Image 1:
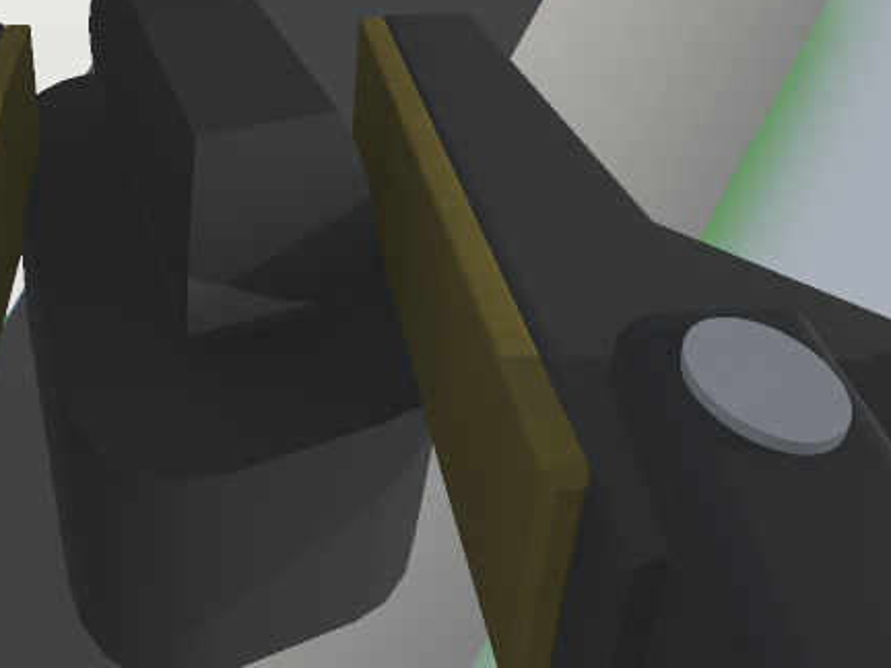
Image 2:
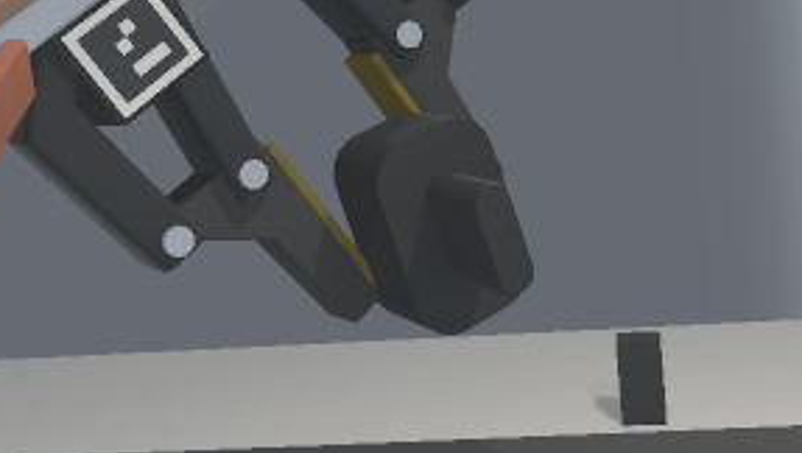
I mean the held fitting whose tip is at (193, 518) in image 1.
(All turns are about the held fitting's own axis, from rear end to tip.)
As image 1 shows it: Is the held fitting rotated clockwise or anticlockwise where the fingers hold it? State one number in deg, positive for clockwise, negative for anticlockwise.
-17
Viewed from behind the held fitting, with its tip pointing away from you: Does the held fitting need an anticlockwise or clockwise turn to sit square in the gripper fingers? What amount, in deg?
clockwise, 17 deg
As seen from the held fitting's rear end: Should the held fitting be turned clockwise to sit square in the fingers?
yes
